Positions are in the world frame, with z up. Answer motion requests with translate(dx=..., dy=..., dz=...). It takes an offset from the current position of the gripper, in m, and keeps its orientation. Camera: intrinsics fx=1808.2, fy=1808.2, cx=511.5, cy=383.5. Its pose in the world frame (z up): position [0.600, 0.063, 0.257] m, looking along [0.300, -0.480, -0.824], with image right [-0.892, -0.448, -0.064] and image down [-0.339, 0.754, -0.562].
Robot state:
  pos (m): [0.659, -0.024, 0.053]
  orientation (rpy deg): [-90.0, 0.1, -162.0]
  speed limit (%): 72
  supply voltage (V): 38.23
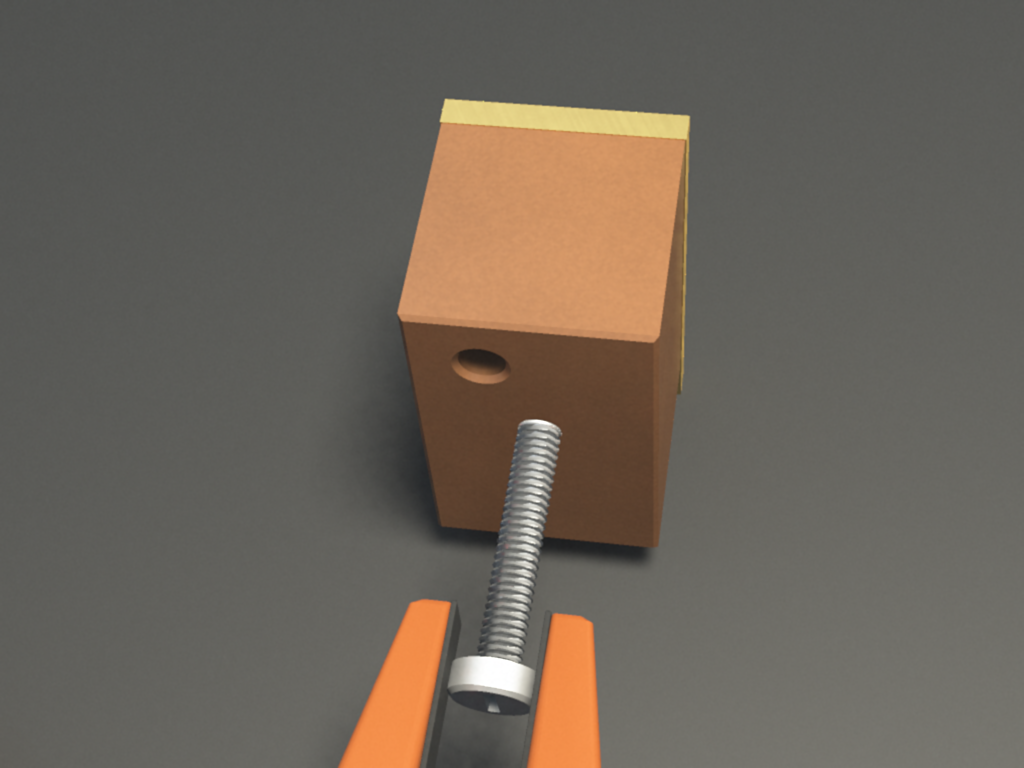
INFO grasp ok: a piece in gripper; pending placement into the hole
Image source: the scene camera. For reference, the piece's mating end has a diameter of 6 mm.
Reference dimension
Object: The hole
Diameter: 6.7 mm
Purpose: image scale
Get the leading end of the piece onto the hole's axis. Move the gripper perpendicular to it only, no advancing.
translate(dx=0.009, dy=0.003, dz=-0.002)
